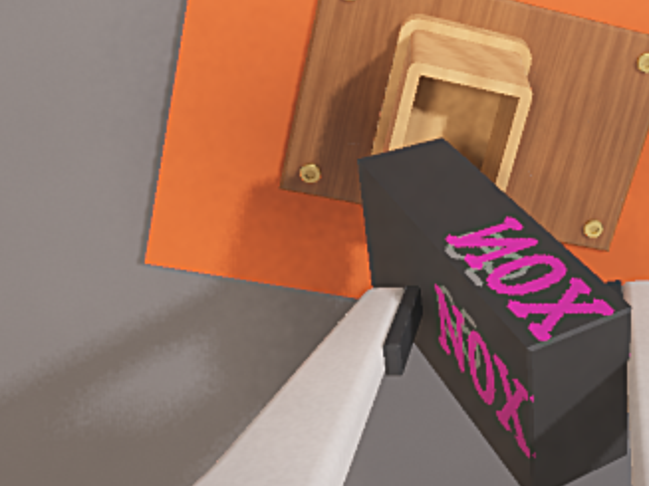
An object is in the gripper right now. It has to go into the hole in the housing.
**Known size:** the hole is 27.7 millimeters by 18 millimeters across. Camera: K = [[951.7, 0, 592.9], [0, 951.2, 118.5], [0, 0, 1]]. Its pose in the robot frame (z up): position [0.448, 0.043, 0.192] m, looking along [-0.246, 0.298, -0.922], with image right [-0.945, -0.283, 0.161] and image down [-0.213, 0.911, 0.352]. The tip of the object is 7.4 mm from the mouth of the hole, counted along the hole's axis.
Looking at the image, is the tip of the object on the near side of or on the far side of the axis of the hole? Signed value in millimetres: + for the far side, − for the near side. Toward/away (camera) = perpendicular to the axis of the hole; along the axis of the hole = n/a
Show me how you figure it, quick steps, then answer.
Leading end at [405, 210], hole at [451, 157]
Gap along the axis ≈ 7.4 mm
Pushed straight in, it lands at [406, 192]
Its miss has a component of 34.9 px to the far side
Scale that way ≈ 5.08 px/mm
Offset = 34.9 / 5.08 = 6.9 mm
So: 6.9
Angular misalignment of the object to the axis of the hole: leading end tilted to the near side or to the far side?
Near side
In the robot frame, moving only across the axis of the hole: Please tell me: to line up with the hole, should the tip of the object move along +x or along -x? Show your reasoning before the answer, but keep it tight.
Move right ≈ 8.1 mm, along [-0.97, -0.23, 0.00]
Move to the far side ≈ -6.9 mm, along [-0.23, 0.97, 0.00]
x: 8.1 × -0.97 + -6.9 × -0.23 = -6.3 mm
So: -x
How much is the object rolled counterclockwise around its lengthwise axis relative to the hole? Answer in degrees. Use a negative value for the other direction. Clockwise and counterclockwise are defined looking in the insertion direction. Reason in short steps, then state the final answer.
Across its leading end, its midline runs from [366, 222] to [443, 199]
Matched to the hole, that would run from [366, 210] to [442, 210]
So it's rolled about 18° counterclockwise
So: 18
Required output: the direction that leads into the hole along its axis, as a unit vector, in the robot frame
[0.00, 0.00, -1.00]
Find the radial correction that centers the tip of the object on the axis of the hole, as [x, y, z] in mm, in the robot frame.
[-6.3, -8.6, 0.0]
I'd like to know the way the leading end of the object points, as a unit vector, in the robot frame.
[0.41, 0.05, -0.91]
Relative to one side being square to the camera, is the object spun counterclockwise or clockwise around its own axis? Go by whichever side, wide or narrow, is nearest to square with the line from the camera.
Clockwise
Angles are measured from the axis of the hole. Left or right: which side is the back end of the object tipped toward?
Right
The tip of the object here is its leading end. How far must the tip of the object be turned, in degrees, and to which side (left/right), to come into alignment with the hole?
24 degrees, right
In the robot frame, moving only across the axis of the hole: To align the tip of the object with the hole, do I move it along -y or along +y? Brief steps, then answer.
Move right ≈ 8.1 mm, along [-0.97, -0.23, 0.00]
Move to the far side ≈ -6.9 mm, along [-0.23, 0.97, 0.00]
y: 8.1 × -0.23 + -6.9 × 0.97 = -8.6 mm
So: -y
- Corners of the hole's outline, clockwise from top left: [419, 74], [520, 97], [481, 233], [384, 215]
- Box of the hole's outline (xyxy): [384, 74, 520, 233]
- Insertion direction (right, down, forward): [-0.16, -0.35, 0.92]
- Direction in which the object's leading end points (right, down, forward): [-0.54, -0.36, 0.76]
